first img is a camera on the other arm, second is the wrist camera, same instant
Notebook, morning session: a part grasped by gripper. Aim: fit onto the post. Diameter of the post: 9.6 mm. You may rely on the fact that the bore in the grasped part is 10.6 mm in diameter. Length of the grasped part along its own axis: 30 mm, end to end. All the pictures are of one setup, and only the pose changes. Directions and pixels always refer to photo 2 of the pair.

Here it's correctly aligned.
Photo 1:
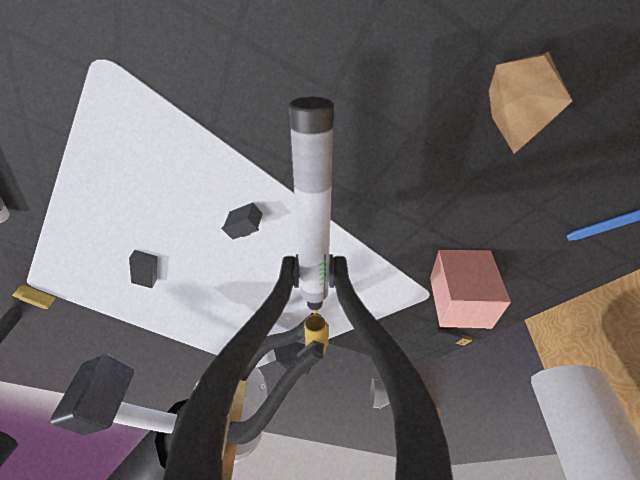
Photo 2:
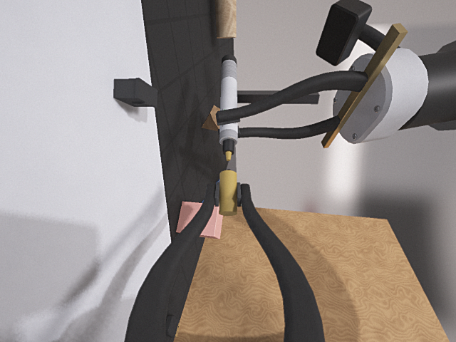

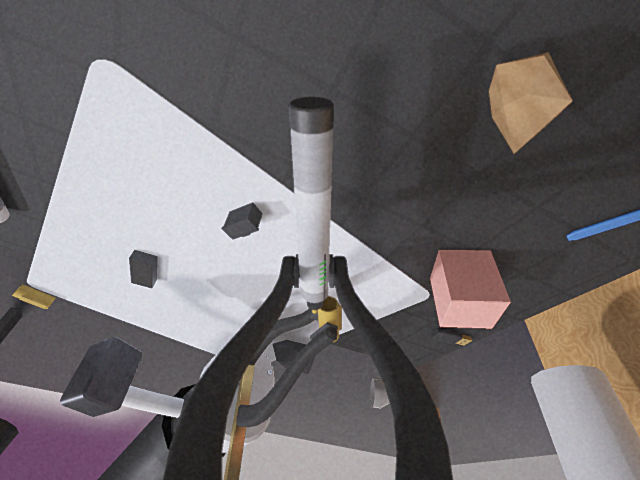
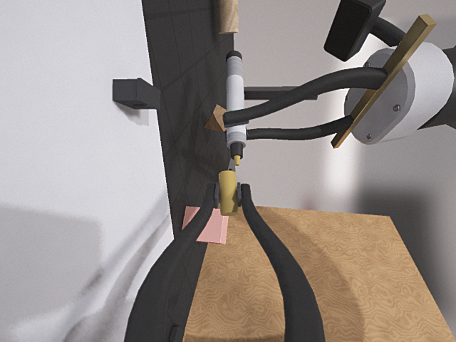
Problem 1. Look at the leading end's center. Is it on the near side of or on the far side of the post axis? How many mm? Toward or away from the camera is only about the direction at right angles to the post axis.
7.7 mm to the far side
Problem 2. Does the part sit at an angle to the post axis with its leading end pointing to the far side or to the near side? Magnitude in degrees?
3 degrees to the near side
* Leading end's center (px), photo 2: [227, 173]
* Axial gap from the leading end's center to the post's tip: 3.0 mm

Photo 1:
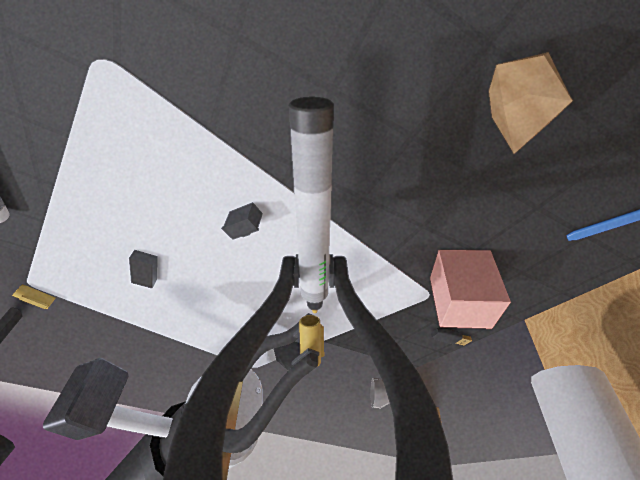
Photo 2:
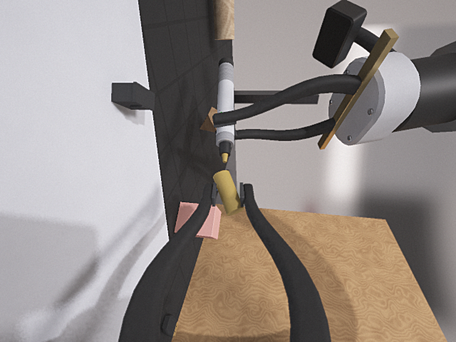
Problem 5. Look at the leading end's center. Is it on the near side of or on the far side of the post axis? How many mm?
3.0 mm to the near side
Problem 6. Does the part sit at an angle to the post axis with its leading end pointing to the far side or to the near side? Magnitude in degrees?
1 degree to the far side
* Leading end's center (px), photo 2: [221, 174]
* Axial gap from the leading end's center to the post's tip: 12.1 mm

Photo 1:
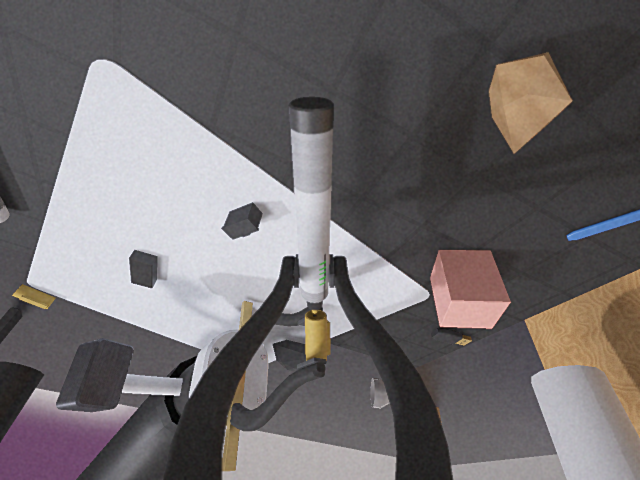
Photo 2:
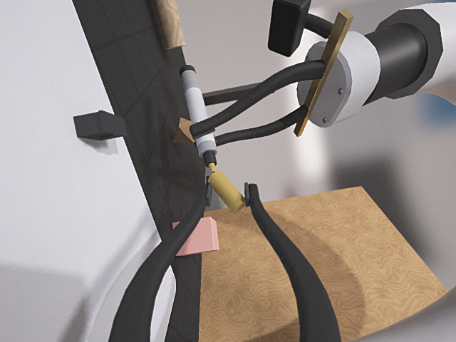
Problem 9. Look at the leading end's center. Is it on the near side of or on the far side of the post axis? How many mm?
0.4 mm to the far side
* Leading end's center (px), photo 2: [214, 176]
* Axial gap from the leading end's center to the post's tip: 3.3 mm

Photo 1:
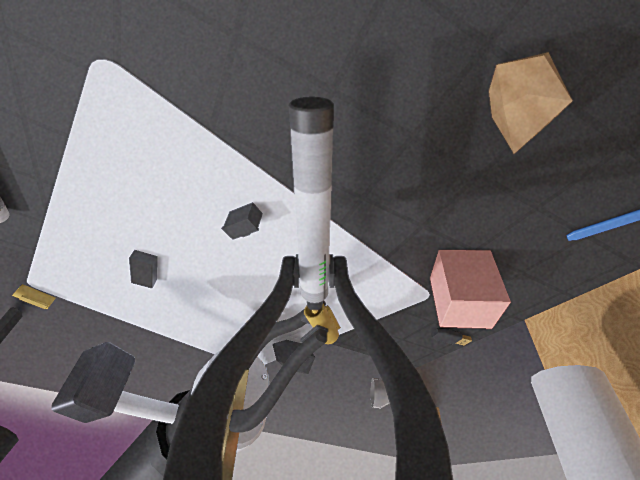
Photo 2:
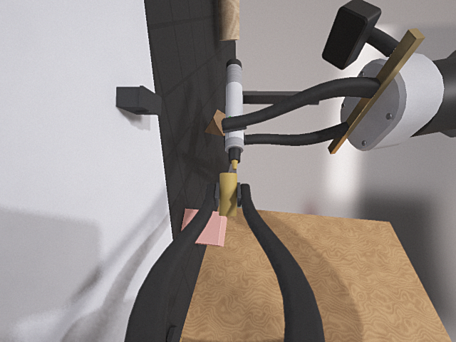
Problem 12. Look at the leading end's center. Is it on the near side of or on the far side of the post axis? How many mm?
0.5 mm to the near side
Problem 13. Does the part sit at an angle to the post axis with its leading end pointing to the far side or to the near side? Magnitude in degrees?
19 degrees to the near side
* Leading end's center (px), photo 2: [228, 173]
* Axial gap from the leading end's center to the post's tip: 3.7 mm

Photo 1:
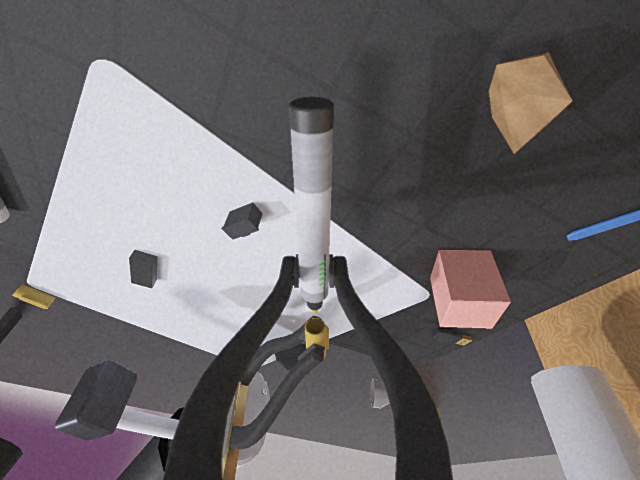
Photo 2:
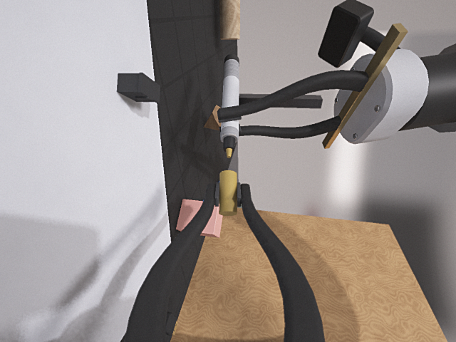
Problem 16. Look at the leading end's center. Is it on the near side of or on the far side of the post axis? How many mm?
0.0 mm
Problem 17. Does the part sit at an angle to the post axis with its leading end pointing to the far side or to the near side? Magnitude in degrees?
1 degree to the near side
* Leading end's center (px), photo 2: [228, 173]
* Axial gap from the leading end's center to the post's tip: 14.3 mm
